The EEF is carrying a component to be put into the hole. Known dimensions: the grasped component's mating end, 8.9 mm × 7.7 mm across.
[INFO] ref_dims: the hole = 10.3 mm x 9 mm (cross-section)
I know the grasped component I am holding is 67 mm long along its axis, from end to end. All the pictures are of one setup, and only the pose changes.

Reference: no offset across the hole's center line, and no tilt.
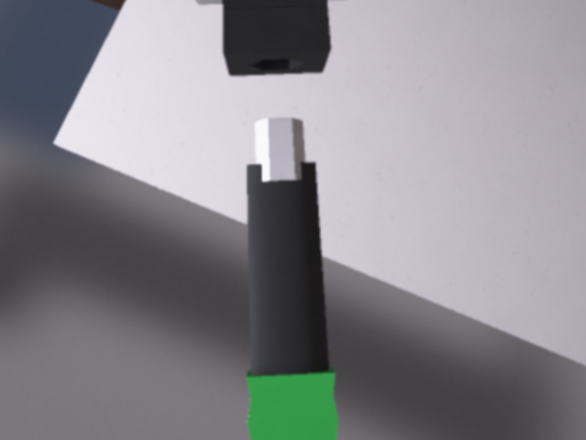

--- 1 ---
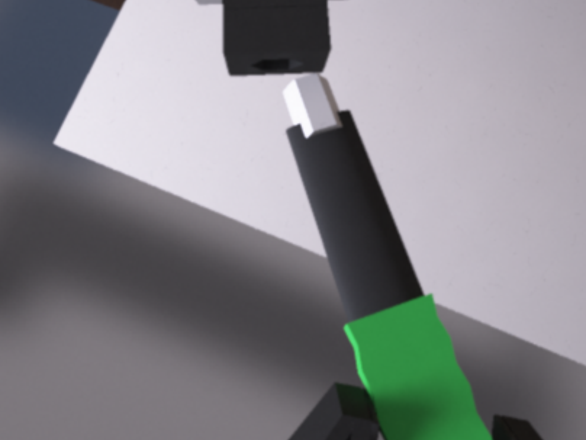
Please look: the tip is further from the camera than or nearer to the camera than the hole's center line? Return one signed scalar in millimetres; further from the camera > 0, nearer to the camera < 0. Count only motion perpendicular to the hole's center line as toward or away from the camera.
+0.2

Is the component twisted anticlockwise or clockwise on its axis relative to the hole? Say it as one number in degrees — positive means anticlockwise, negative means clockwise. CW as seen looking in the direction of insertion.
-1
